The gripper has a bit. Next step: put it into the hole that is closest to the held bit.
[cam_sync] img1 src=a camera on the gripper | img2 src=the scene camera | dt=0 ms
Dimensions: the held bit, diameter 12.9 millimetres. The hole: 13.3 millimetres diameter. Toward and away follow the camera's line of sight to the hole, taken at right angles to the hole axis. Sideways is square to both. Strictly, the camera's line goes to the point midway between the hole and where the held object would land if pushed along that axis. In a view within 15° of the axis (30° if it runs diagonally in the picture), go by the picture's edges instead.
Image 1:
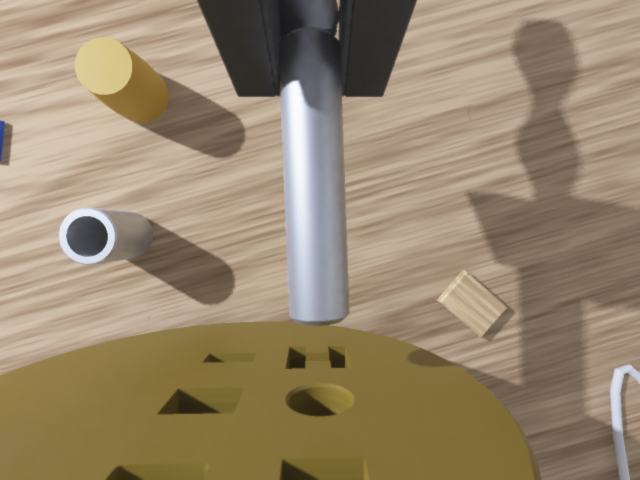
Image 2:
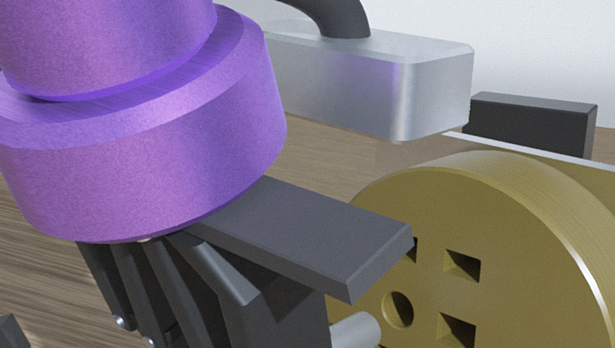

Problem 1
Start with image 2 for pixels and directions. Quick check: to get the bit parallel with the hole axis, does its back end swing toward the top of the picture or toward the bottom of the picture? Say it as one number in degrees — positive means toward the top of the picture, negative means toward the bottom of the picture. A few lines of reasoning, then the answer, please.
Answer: Leading end at (367, 328)
10 mm back along its center line: (349, 338)
If it were straight, that would be at (348, 337)
The difference has a component of 0.8 px toward the bottom of the picture
At about 3.09 px/mm, that's 0.8 / 3.09 = 0.3 mm
Its back end leans asin(0.3 / 10) = 2° that way, so its leading end points toward the top of the picture
Answer: 2
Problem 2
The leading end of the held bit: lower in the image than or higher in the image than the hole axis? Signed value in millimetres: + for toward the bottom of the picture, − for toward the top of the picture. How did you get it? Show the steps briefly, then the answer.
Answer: Leading end at (367, 328), hole at (397, 310)
Gap along the axis ≈ 16.4 mm
Pushed straight in, it lands at (397, 313)
Its miss has a component of 2.9 px toward the bottom of the picture
Scale that way ≈ 2.89 px/mm
Offset = 2.9 / 2.89 = 1.0 mm
Answer: 1.0
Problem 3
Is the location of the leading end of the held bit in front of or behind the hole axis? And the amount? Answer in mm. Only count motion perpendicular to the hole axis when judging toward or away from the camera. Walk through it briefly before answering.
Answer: Image 2: leading end at (367, 328), hole at (397, 310)
Image 1: leading end at (319, 319), hole at (319, 398)
Let g be the gap along the axis, d the offset away from image 2's camera, and s the offset downward in image 2
s ≈ 1.0 mm
In image 2 it looks 11.7 mm out along the axis: 0.68 g + 0.74 d = 11.7
In image 1 it looks 0.0 mm across the axis (right is positive): 0.76 d - 0.65 s = 0.0
Solving: g = 16.3 mm, d = 0.9 mm
Answer: 0.9 mm behind
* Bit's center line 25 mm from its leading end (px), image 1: (315, 201)
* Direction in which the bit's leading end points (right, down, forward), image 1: [0.04, 1.00, 0.03]
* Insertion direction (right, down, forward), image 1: [0.00, 1.00, 0.03]
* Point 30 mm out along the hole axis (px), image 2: (341, 337)
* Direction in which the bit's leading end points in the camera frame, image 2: [0.65, -0.19, 0.73]
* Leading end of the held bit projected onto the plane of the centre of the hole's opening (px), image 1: (319, 395)
